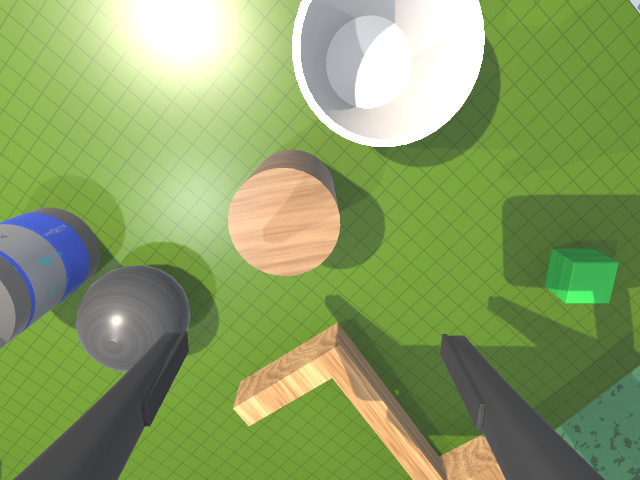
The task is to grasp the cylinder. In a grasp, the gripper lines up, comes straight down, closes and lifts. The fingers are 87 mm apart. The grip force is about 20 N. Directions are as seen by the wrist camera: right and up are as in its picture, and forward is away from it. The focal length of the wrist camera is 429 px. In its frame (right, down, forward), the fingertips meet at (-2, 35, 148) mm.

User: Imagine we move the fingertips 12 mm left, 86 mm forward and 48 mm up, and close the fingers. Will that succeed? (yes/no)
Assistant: yes
